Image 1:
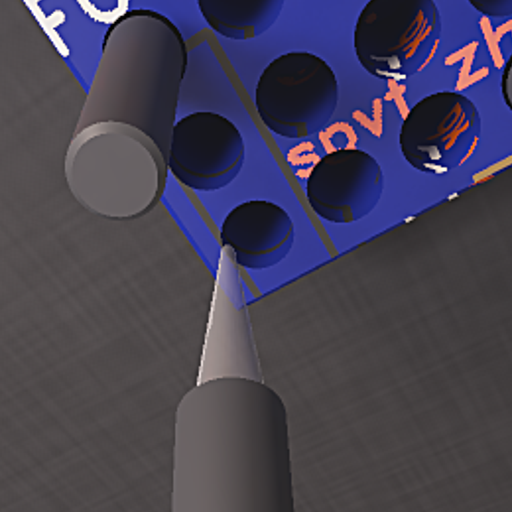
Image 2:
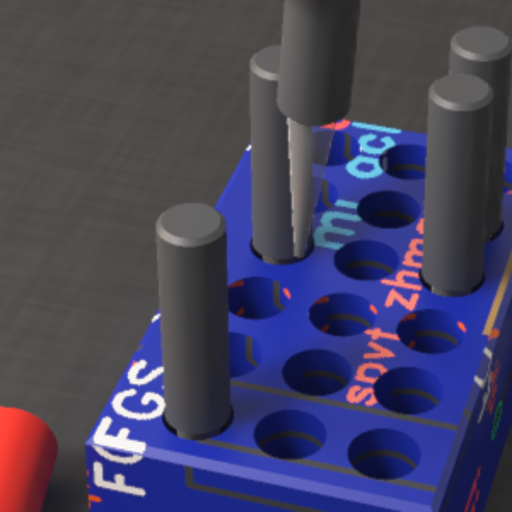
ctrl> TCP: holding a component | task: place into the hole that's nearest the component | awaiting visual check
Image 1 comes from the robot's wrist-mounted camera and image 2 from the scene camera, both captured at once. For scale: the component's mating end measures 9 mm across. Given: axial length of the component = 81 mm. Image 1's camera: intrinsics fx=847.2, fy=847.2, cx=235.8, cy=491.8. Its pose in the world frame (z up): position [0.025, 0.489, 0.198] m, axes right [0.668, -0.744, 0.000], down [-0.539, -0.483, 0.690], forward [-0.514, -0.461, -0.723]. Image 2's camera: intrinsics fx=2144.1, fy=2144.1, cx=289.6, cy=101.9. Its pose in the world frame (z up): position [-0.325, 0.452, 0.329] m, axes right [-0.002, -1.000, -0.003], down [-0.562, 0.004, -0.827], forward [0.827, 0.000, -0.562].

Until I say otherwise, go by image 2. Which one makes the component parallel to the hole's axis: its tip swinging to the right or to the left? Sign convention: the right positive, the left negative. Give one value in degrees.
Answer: 4

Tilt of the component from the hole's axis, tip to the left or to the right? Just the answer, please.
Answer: Left

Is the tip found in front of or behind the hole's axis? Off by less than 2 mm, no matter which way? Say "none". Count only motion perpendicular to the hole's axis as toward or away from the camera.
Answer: Behind

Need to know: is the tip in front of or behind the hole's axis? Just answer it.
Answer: Behind

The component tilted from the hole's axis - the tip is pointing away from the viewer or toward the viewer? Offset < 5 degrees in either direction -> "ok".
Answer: ok

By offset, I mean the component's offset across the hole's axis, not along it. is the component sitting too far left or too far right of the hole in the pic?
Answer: too far right
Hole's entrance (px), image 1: (205, 152)
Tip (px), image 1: (227, 250)
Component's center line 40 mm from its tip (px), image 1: (231, 453)
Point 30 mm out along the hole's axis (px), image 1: (199, 231)
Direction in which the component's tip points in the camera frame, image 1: [-0.02, -0.75, 0.66]
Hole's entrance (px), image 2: (290, 434)
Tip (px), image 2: (299, 254)
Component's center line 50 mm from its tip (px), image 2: (320, 29)
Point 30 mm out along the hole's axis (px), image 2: (289, 312)
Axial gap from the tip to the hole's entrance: 40.0 mm
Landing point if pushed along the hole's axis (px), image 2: (299, 418)
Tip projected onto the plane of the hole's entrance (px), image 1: (229, 140)

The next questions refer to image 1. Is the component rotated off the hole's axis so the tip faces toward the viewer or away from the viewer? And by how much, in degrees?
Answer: Toward, 5 degrees

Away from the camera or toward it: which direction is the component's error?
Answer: Toward the camera.

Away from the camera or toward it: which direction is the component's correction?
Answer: Away from the camera.
